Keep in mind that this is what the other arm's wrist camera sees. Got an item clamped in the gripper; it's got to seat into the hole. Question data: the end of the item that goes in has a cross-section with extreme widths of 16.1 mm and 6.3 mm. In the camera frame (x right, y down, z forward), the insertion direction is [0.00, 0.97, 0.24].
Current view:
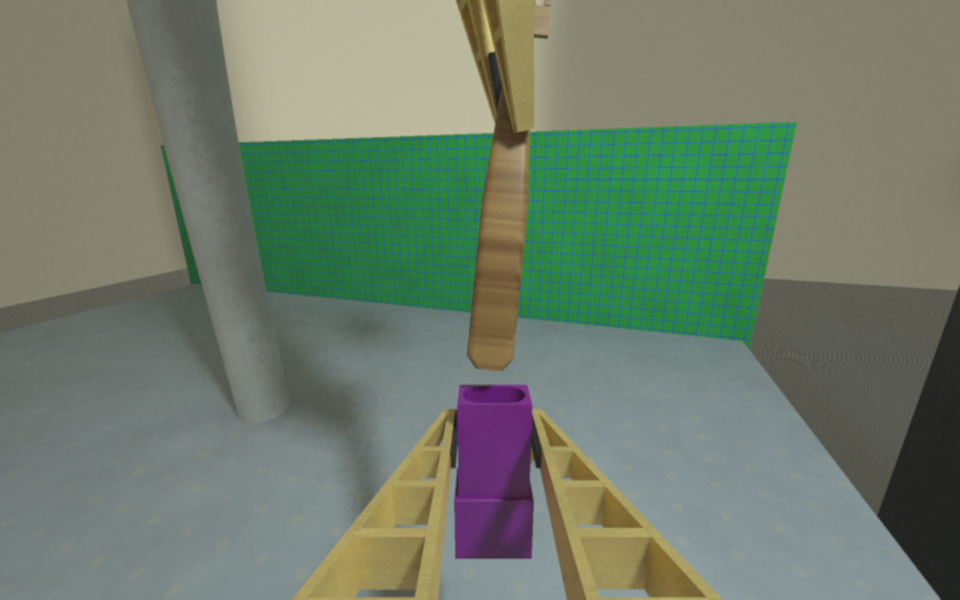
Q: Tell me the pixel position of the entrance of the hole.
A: (494, 394)
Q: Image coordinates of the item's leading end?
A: (488, 369)
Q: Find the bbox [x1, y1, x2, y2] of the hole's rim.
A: [463, 386, 525, 402]
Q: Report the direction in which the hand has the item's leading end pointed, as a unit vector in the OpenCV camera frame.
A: [-0.10, 1.00, 0.00]
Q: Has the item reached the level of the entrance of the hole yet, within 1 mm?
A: no
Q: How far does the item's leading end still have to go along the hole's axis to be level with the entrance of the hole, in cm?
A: 0.94 cm
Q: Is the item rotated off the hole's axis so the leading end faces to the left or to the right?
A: left
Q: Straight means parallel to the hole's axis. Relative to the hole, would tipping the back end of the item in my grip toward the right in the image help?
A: No
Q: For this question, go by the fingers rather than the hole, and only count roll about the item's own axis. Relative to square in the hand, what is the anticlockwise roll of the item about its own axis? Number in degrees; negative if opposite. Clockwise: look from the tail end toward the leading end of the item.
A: -17
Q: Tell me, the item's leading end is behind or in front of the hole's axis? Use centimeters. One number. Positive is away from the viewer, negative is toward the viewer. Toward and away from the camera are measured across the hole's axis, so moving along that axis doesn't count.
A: 0.01
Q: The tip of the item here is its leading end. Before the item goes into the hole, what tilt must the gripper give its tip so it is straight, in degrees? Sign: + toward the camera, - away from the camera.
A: -14°
